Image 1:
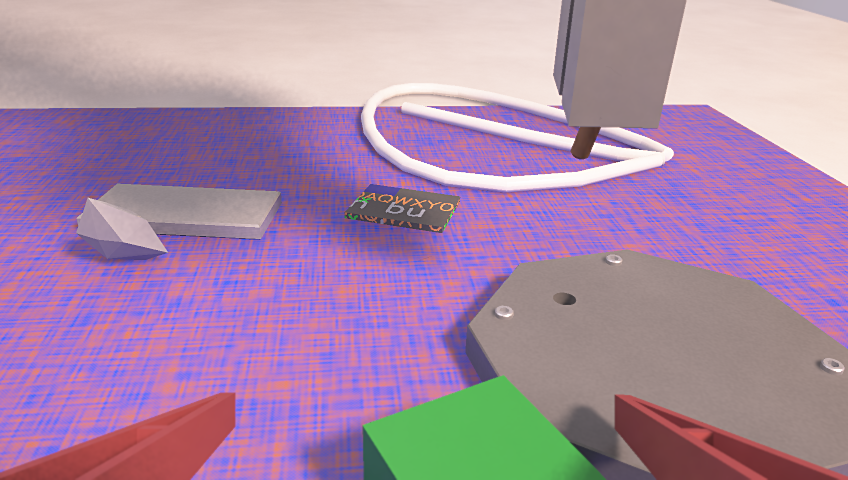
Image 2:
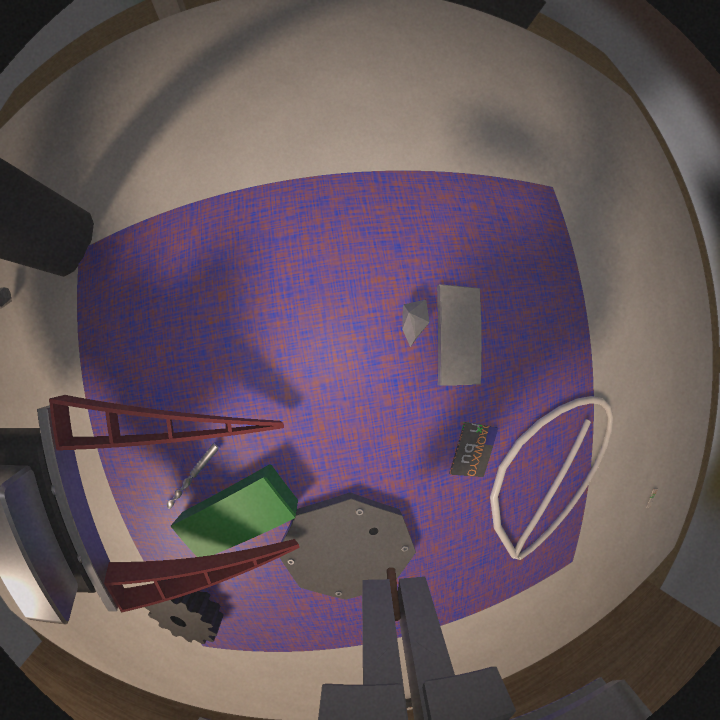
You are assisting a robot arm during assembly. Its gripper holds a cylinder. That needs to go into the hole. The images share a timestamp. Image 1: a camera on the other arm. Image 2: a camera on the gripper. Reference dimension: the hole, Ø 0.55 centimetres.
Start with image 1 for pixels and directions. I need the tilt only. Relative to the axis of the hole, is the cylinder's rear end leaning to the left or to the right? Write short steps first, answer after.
Leading end at (578,156)
10 mm back along its center line: (595,114)
If it were straight, that would be at (585,111)
The difference has a component of 11.0 px to the right
At about 4.96 px/mm, that's 11.0 / 4.96 = 2.2 mm
Its rear end leans asin(2.2 / 10) = 13° that way, so its leading end points to the left
=> Right

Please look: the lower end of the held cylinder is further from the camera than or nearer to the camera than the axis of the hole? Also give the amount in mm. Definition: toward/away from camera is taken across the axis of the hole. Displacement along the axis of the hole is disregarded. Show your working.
Image 1: leading end at (578,156), hole at (564,298)
Image 2: leading end at (390,568), hole at (373,531)
Let g be the gap along the axis, d the offset away from image 1's camera, and s the offset to the right in image 1
s ≈ -1.7 mm
In image 1 it looks 30.6 mm out along the axis: 0.85 g + 0.53 d = 30.6
In image 2 it looks 2.6 mm across the axis (right is positive): 0.9 d - 0.44 s = 2.6
Solving: g = 34.7 mm, d = 2.1 mm
=> 2.1 mm further

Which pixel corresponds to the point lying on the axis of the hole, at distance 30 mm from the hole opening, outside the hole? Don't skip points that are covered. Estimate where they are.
(582,181)

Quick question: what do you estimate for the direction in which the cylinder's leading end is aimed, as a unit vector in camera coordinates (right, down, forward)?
[-0.22, 0.79, 0.56]

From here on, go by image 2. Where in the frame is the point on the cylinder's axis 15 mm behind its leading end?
(393,594)

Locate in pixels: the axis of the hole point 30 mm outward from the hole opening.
(383,564)

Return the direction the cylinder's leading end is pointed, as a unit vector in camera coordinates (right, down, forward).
[0.00, -0.22, 0.97]

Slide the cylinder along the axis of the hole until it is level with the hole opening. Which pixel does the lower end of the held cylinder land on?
(377,529)

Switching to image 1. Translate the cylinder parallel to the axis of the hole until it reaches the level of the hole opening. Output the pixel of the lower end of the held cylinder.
(558,293)
